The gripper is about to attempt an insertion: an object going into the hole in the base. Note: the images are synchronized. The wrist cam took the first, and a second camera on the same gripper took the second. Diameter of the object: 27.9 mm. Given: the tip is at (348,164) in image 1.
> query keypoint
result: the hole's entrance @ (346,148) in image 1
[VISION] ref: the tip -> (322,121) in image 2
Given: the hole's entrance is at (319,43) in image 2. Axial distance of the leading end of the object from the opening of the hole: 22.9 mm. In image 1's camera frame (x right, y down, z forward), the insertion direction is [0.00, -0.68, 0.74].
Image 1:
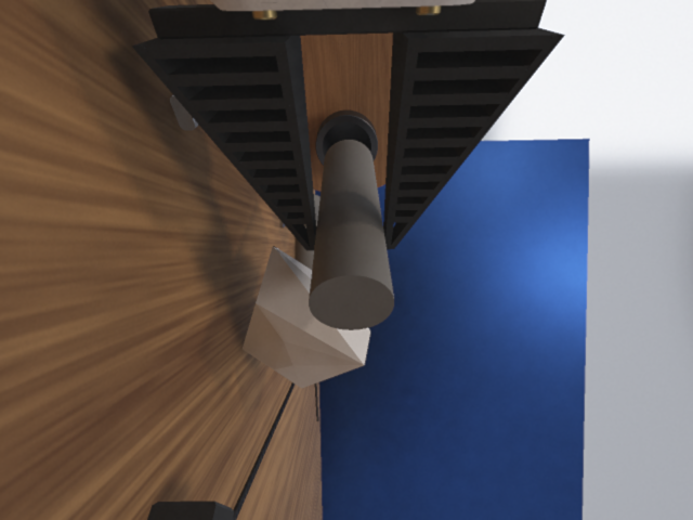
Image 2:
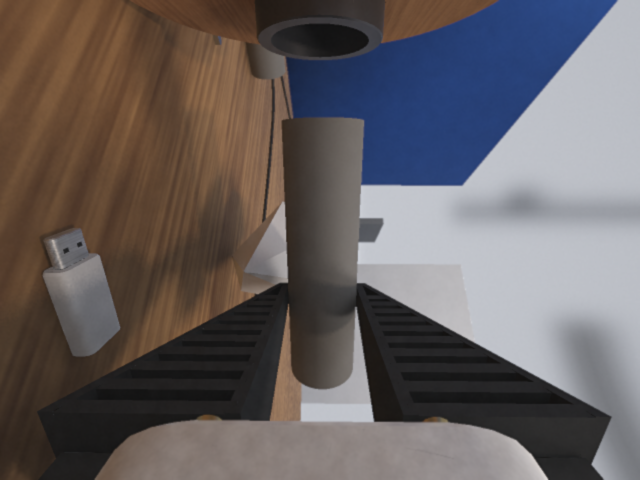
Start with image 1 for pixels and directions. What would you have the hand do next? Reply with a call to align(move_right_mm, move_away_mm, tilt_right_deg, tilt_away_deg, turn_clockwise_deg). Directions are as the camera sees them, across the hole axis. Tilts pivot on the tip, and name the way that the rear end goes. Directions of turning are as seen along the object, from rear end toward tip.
align(-1.0, 0.3, 0, 0, 0)

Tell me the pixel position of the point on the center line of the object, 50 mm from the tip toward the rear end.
(349,214)

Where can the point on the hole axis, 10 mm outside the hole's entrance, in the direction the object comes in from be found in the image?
(346,154)

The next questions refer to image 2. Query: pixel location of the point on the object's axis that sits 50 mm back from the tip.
(322,257)

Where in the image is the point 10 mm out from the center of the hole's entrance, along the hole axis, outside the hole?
(319,78)

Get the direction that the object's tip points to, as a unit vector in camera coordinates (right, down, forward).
[0.00, -0.95, -0.32]

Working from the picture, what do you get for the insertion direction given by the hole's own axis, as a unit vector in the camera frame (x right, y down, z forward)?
[0.00, -0.95, -0.31]

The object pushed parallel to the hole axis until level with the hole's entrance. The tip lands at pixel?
(322,42)

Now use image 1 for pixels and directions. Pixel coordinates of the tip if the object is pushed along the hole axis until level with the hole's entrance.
(348,147)

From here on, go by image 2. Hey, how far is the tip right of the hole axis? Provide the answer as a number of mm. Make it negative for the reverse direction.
1.0
